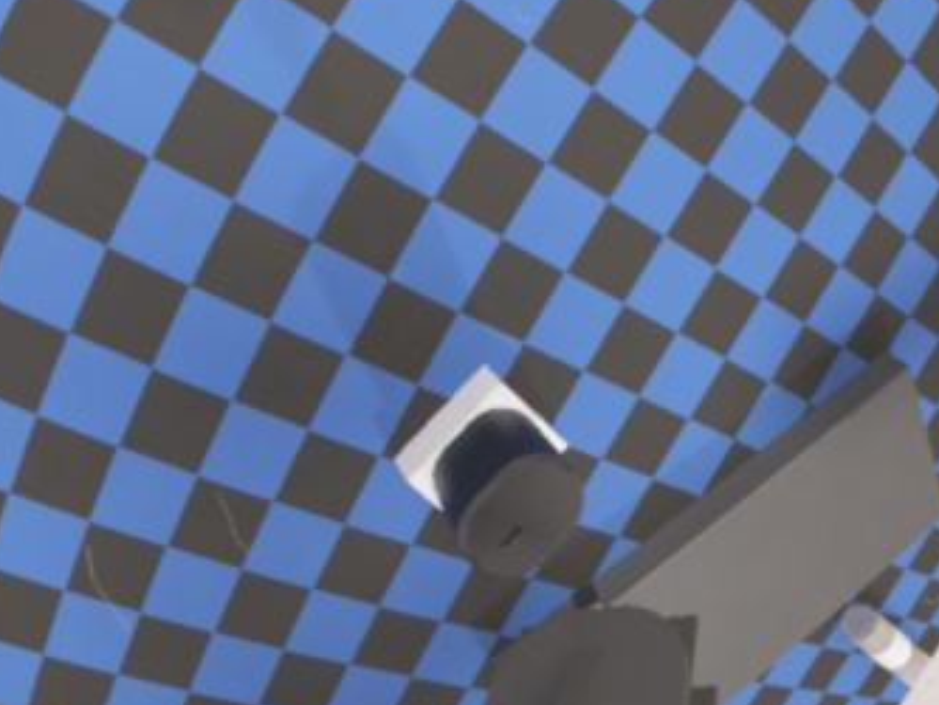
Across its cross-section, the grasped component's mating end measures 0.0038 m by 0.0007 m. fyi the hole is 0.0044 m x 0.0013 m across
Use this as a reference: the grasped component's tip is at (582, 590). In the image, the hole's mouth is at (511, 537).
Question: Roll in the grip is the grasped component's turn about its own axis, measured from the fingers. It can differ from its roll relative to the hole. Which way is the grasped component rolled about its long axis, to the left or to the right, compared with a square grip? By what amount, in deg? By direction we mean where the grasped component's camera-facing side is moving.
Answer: Unclear from this view: somewhere between 36° left and 7° left. A closer look or another angle would help.
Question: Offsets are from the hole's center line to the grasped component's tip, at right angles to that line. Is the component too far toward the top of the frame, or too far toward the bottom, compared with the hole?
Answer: Too far toward the bottom
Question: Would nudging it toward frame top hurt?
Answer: No
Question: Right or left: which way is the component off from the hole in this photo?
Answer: It's off to the right.
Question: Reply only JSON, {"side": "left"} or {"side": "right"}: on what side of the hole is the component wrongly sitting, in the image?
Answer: {"side": "right"}
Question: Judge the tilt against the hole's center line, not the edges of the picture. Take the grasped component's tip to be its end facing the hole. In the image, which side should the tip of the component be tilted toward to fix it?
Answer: Left
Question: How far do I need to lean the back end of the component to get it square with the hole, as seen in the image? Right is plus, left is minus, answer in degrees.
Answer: 8°
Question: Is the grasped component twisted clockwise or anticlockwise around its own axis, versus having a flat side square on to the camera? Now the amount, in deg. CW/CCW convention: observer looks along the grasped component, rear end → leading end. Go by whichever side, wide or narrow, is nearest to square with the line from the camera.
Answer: Hard to tell from this view: somewhere between 4° clockwise and 25° anticlockwise. A closer look or another angle would help.
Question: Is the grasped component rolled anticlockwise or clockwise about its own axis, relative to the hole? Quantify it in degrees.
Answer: Can't tell exactly from this view: probably between 35° clockwise and 6° clockwise. I'd look again from closer, or from another side.
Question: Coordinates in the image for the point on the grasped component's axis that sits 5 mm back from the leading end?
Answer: (588, 607)
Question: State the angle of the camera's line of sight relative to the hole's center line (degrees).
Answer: 27°
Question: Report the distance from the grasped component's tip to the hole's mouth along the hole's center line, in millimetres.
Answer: 9.7 mm
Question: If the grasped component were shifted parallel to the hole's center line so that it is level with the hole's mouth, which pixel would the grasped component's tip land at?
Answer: (563, 563)
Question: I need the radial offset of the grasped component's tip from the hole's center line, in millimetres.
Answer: 9.9 mm
